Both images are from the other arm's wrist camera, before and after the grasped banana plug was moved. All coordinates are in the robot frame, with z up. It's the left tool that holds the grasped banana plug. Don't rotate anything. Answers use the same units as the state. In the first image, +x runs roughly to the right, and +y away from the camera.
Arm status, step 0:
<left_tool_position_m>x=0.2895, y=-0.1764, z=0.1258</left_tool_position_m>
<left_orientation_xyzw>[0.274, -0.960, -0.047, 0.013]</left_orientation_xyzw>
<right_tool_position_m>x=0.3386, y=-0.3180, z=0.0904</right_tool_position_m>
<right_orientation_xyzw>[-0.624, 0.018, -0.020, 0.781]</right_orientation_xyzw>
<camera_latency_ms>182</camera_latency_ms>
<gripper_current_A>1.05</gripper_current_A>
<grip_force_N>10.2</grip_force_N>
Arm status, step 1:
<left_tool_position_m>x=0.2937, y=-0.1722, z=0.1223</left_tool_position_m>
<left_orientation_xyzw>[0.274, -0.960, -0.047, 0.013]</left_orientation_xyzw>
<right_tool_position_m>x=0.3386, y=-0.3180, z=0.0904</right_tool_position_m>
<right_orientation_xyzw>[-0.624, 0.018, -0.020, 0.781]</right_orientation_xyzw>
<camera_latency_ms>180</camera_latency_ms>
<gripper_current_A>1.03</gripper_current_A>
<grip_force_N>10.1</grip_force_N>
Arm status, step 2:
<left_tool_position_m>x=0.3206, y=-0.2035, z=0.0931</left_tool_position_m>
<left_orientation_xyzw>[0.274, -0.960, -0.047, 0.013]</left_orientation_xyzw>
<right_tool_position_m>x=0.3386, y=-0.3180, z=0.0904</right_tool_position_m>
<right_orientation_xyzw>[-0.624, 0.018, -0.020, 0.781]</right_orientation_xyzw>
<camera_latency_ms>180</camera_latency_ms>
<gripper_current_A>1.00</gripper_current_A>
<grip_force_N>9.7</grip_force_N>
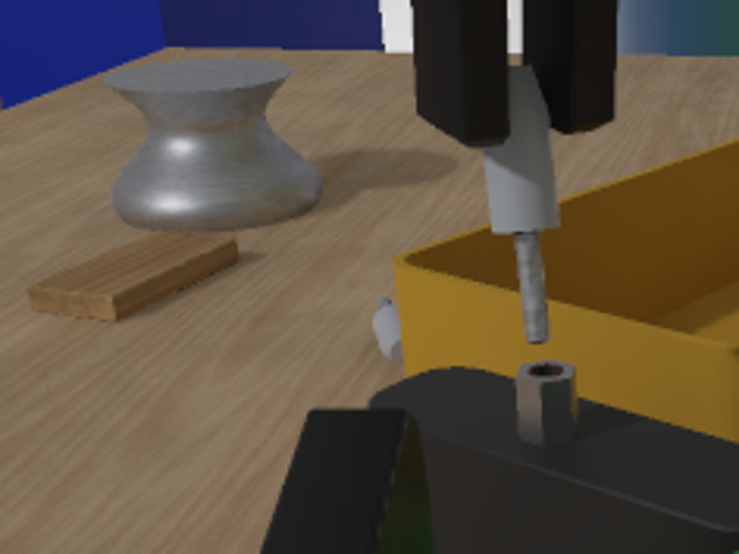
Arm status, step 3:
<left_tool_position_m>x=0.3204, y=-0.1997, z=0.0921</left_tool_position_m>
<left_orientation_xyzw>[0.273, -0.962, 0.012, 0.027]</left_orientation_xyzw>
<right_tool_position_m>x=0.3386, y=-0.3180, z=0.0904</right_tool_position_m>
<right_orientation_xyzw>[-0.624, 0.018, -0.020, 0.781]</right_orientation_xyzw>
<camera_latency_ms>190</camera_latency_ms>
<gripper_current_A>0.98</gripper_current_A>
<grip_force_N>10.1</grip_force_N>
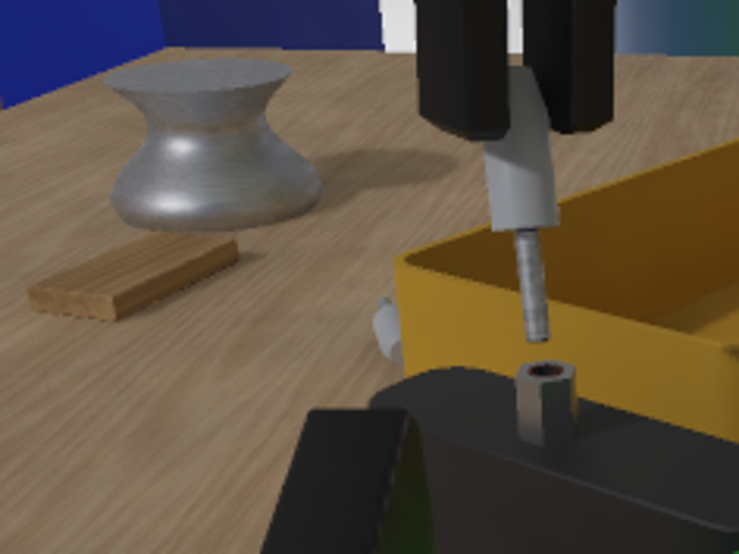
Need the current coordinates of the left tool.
x=0.3204, y=-0.1997, z=0.0921

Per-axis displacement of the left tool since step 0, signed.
x=0.0309, y=-0.0233, z=-0.0337
